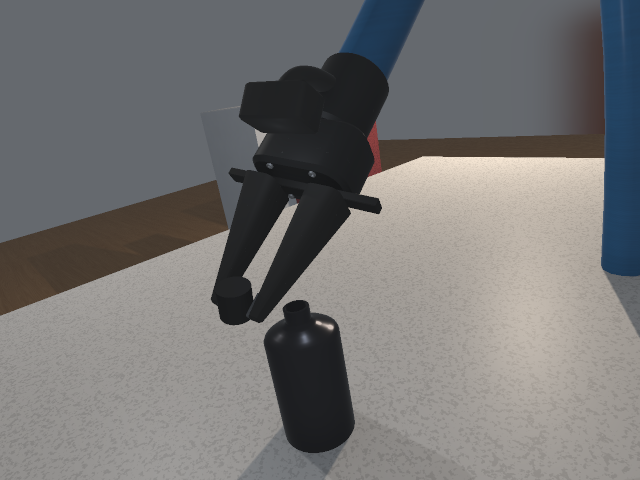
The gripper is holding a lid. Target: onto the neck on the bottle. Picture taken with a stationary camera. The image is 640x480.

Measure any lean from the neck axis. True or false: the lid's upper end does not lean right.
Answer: false
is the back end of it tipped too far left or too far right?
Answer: right
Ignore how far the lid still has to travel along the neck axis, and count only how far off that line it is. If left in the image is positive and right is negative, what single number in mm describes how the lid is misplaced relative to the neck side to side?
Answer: +38 mm
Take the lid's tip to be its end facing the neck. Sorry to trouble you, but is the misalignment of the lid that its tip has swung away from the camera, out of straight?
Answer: Yes
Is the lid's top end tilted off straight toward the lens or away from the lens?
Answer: Toward the lens, 12 degrees.
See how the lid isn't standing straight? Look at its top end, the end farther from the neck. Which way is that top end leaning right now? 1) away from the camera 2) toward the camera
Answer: 2
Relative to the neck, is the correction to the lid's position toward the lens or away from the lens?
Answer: Away from the lens
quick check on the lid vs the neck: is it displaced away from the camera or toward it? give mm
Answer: toward the camera, 10 mm
